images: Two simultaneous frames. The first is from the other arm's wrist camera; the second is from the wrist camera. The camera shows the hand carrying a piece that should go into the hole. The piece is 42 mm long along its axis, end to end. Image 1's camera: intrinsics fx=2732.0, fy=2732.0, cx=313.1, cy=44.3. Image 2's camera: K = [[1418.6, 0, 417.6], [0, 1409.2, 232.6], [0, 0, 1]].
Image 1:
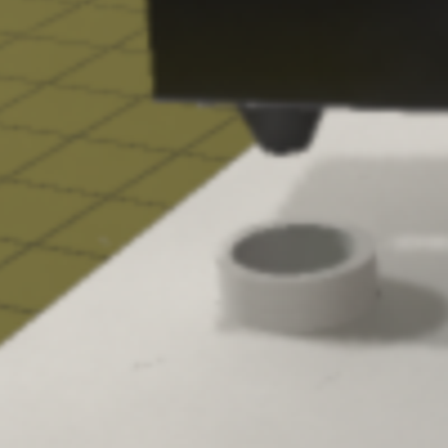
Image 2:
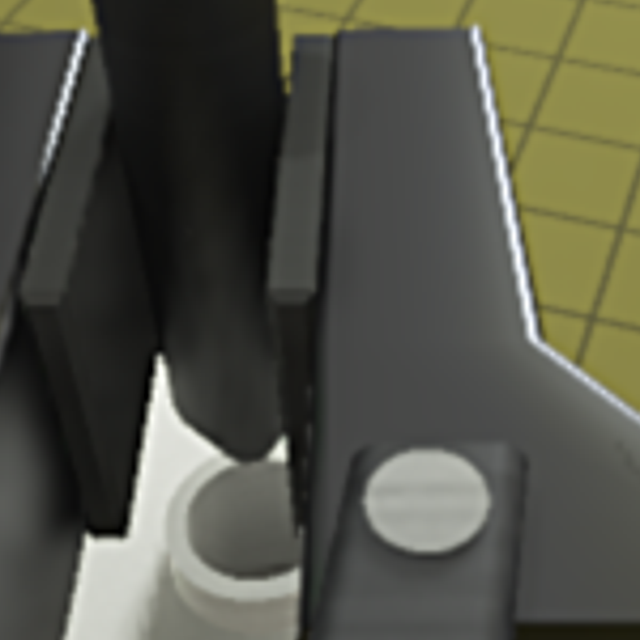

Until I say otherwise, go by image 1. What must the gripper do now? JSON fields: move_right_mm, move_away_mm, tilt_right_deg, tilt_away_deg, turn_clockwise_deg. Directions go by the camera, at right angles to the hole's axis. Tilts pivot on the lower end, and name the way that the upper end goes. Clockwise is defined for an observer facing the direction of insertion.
{"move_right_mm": 0.2, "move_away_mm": -0.1, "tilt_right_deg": 0, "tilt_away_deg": 0, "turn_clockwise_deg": 0}
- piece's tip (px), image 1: (285, 146)
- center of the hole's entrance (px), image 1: (294, 249)
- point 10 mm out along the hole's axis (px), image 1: (286, 134)
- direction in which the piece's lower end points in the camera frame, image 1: [0.06, 0.95, 0.32]
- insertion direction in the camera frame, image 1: [0.06, 0.95, 0.32]
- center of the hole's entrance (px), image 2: (258, 517)
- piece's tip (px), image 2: (248, 438)
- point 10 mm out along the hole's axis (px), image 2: (246, 430)
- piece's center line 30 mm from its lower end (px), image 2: (197, 86)
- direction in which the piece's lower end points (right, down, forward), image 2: [0.01, 0.72, 0.69]
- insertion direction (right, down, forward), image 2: [0.01, 0.72, 0.69]
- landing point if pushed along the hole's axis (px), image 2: (259, 515)
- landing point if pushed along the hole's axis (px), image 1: (292, 248)
